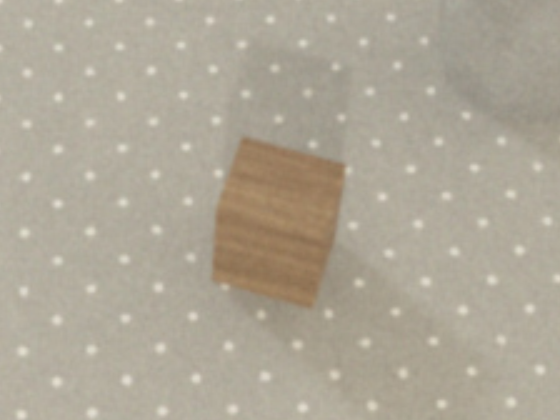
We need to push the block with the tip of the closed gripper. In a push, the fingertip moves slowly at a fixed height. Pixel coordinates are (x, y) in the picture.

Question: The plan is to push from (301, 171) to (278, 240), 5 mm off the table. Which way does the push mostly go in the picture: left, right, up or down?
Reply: down

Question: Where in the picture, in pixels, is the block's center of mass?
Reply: (278, 223)

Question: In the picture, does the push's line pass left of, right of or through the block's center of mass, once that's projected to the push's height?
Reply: Through it

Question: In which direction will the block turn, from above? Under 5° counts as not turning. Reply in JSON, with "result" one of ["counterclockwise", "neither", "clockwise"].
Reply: {"result": "neither"}
